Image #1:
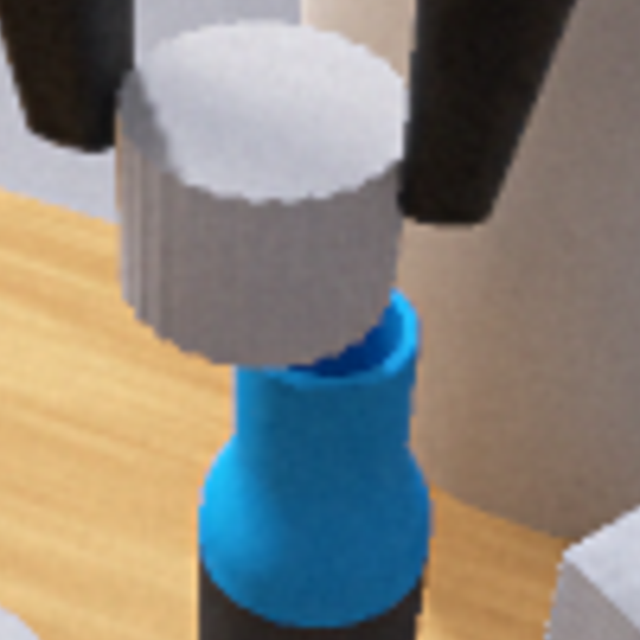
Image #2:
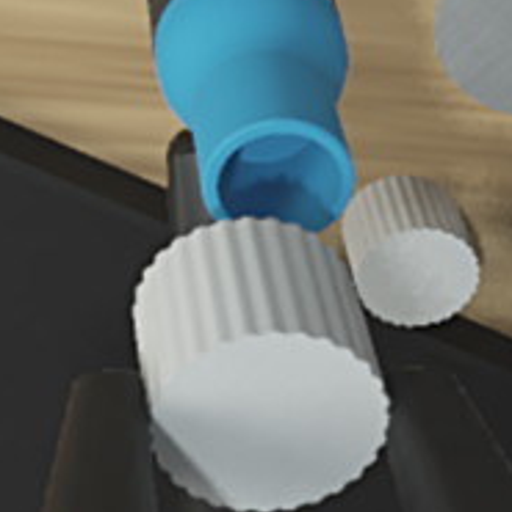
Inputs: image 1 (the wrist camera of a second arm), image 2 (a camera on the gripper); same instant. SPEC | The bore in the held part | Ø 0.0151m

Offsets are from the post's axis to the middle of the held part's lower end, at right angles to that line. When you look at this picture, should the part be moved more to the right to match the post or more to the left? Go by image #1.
right
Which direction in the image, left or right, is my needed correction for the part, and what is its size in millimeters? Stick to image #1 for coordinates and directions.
Right, 5.6 mm
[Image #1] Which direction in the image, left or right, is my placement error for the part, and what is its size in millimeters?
Left, 5.6 mm
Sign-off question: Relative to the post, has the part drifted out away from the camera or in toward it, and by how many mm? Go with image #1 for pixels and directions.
In toward the camera, 5.2 mm
